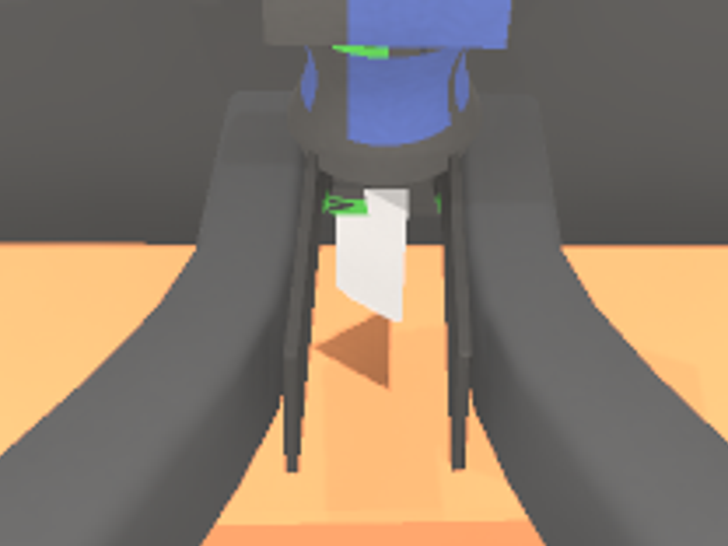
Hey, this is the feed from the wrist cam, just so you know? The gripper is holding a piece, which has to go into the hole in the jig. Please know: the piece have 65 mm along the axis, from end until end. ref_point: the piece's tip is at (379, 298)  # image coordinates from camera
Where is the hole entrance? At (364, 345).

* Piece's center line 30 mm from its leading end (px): (386, 62)
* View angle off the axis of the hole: 28°
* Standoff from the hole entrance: 8.5 mm
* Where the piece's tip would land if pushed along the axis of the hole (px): (378, 348)

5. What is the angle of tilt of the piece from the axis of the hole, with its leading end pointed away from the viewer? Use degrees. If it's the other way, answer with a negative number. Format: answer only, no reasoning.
0
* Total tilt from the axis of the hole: 0°
